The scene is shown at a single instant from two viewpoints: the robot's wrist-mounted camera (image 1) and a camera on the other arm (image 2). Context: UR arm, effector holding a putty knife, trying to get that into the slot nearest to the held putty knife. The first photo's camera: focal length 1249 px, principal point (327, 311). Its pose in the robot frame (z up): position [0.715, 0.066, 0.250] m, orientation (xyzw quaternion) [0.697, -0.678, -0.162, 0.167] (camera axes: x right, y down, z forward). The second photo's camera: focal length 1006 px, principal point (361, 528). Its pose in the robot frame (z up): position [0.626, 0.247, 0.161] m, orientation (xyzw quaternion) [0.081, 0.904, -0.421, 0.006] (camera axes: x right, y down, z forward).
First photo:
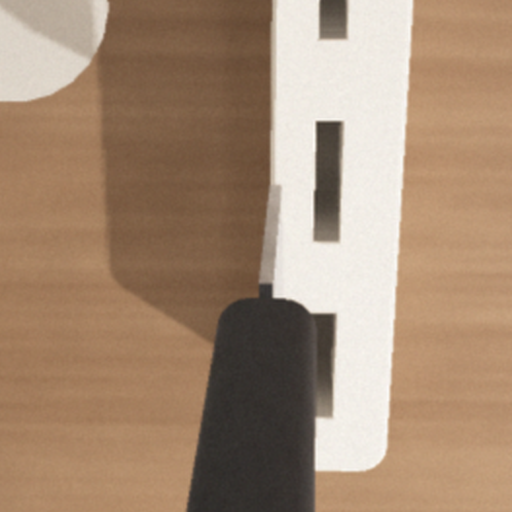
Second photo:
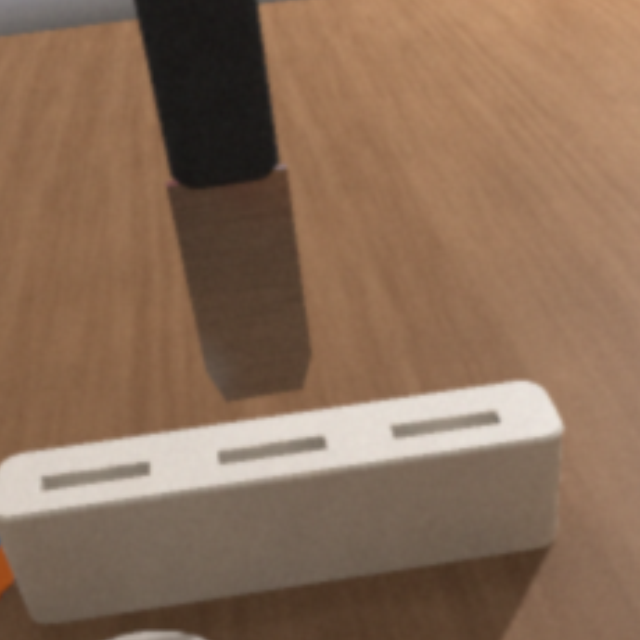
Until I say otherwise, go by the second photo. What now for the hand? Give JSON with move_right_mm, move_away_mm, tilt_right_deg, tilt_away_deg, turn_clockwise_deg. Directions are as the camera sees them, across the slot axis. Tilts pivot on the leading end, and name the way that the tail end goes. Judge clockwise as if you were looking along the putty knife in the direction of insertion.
{"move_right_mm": -0.5, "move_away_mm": 8.5, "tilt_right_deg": 0, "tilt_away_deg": 0, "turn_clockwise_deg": 2}

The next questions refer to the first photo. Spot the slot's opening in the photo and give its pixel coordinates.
(327, 183)

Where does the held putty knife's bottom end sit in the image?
(278, 227)

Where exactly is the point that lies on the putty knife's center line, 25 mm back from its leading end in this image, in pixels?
(273, 289)

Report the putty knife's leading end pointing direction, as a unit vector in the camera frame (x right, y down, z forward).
[0.00, -0.45, 0.89]

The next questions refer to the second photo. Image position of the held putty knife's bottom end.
(264, 394)

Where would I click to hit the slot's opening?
(271, 449)

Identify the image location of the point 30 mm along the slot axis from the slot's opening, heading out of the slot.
(251, 329)

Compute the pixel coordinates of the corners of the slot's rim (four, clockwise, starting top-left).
(217, 451), (324, 435), (326, 448), (217, 464)

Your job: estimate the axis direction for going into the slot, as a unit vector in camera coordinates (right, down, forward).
[0.08, 0.76, 0.65]

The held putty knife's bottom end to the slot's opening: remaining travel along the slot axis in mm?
19.8 mm

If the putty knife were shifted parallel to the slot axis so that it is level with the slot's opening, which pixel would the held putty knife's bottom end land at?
(277, 472)

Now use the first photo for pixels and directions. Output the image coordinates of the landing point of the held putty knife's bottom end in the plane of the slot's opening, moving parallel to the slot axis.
(282, 185)
